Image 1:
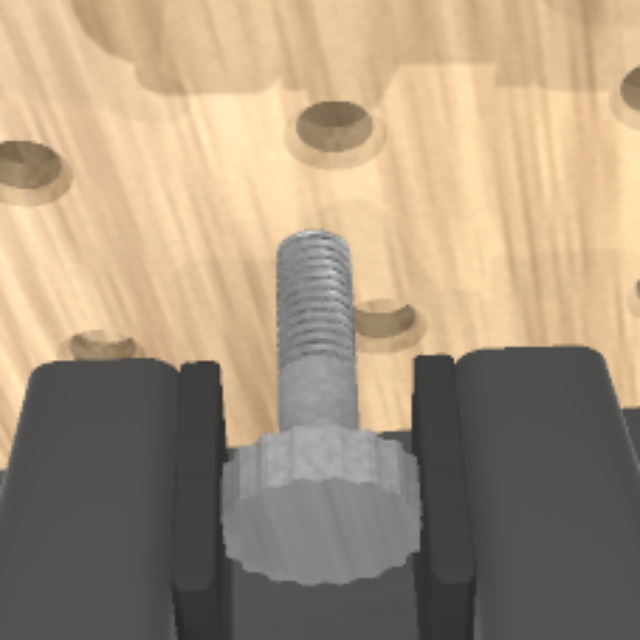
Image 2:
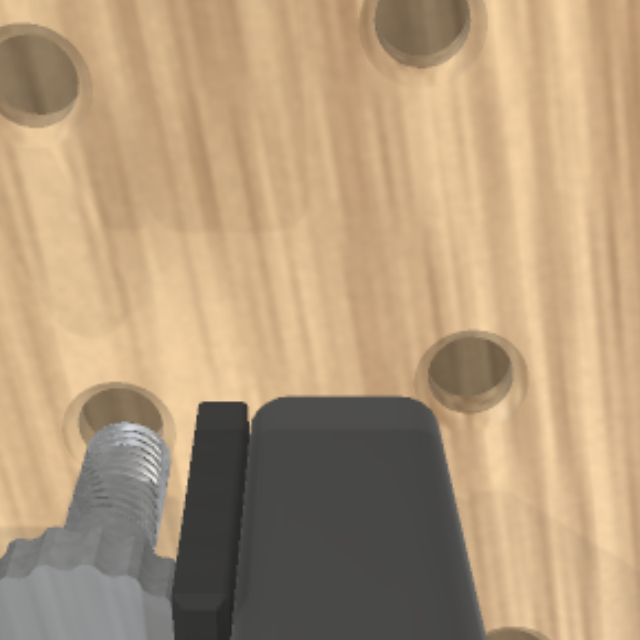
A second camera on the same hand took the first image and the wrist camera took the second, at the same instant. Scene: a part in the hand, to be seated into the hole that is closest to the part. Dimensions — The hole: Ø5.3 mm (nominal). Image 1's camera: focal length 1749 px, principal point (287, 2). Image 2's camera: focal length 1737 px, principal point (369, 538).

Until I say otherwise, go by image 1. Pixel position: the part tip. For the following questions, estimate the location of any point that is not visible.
(313, 251)
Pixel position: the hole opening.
(334, 136)
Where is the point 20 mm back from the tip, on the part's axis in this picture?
(322, 529)
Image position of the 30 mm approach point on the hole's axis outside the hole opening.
(344, 542)
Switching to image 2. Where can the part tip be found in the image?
(128, 457)
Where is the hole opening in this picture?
(119, 432)
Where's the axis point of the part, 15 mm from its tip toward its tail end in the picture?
(93, 607)
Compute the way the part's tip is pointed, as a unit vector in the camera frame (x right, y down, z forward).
[0.00, -0.53, 0.85]
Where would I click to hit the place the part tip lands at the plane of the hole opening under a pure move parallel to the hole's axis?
(141, 394)
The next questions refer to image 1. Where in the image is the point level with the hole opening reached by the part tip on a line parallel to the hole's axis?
(312, 162)
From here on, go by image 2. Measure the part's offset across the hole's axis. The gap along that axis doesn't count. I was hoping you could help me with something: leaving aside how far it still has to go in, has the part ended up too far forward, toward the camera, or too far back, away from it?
forward
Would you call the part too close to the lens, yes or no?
Yes
